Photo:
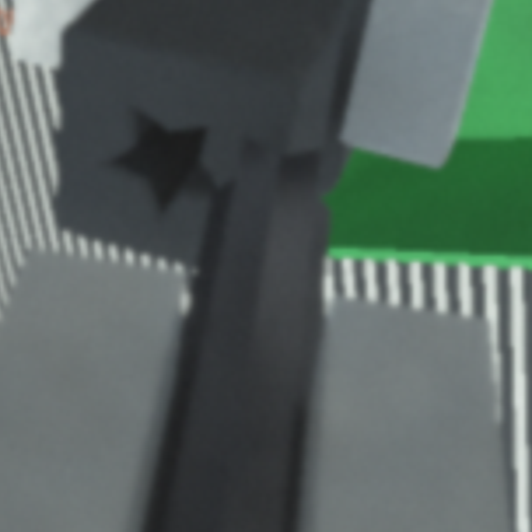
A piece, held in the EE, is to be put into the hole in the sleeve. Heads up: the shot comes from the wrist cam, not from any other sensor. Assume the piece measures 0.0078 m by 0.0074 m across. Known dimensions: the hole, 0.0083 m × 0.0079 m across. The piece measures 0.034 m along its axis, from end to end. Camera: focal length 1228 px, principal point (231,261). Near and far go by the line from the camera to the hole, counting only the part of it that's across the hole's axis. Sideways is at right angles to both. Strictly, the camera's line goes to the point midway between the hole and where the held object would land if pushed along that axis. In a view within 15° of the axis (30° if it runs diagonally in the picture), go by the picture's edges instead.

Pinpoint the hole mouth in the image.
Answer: (165,163)
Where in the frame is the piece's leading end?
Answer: (274,185)
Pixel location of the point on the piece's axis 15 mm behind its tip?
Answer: (251,337)
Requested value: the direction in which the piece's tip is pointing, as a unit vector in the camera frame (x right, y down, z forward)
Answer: [0.11, -0.59, 0.80]
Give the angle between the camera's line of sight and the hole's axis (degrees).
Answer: 37
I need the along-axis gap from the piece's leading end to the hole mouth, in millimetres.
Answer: 2.3
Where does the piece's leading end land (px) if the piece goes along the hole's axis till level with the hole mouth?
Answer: (284,168)
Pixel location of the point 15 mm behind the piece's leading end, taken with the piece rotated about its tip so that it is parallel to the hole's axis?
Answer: (197,324)
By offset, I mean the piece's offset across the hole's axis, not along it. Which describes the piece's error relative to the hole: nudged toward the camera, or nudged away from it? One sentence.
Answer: It's nudged toward the camera.
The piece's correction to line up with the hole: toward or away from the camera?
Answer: Away
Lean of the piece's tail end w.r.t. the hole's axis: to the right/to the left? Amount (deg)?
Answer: 11 degrees right
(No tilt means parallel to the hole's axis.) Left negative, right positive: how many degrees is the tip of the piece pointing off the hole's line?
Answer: -11°
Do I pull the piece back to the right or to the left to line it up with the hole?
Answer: left
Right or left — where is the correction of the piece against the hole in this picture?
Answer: Left
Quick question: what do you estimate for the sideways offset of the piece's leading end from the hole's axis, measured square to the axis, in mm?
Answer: 8.3
